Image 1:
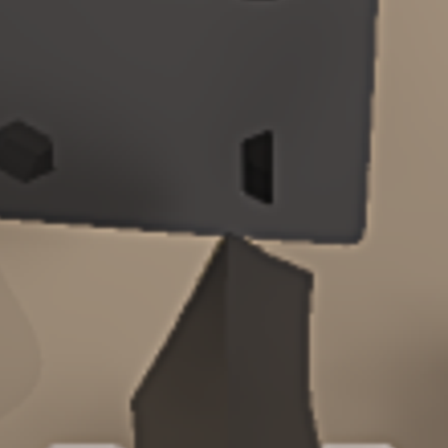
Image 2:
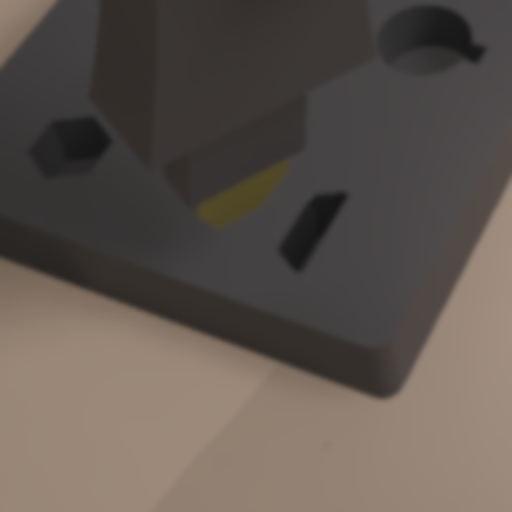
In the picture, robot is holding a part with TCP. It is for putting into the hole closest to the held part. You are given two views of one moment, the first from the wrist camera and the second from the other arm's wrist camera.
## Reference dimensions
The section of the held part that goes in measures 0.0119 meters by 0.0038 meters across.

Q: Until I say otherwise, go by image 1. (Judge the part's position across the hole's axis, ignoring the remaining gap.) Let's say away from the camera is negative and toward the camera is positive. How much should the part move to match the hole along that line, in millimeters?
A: +8.0 mm
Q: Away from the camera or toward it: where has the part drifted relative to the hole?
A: Away from it
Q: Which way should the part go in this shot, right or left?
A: It should go right.
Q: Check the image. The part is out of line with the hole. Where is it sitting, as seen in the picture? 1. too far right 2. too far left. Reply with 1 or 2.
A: 2
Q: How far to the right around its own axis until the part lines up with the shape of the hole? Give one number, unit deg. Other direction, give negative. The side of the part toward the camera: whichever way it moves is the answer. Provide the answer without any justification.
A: -27
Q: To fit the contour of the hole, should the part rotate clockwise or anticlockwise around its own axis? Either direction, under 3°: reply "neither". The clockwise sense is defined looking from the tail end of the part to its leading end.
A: anticlockwise
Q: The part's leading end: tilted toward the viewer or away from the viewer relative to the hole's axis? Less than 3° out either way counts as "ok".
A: away
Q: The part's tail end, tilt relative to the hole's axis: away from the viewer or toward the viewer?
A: toward
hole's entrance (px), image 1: (256,168)
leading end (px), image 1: (219,251)
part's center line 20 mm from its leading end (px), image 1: (219,332)
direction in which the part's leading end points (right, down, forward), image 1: [0.00, -0.33, 0.95]
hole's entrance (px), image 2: (309,227)
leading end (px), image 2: (235,212)
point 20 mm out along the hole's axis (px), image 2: (284,116)
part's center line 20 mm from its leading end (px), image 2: (235,88)
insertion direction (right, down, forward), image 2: [0.08, 0.71, 0.70]
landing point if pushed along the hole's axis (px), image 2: (250,265)
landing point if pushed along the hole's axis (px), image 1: (229,210)
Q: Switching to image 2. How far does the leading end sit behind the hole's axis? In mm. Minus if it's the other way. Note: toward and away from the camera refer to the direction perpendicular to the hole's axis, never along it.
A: -3.2
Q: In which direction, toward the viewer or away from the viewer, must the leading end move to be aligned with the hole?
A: away
